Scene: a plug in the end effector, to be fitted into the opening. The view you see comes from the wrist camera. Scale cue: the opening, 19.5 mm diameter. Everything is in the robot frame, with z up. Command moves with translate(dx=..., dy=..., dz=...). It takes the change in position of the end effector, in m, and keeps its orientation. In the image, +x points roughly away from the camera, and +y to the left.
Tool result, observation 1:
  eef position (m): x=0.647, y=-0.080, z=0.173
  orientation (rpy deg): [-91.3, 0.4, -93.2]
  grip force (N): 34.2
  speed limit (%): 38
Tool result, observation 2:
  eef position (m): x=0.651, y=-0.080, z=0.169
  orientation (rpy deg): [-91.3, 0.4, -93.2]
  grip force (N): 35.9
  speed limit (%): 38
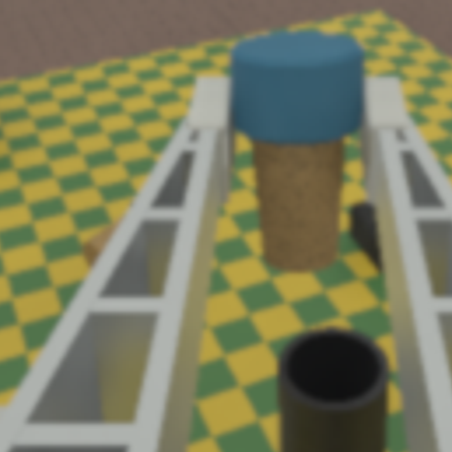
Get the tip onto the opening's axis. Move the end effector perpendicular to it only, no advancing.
translate(dx=-0.015, dy=-0.006, dz=0.000)
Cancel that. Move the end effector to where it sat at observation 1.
translate(dx=-0.004, dy=0.000, dz=0.004)
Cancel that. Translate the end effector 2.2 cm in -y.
translate(dx=0.000, dy=-0.022, dz=0.000)
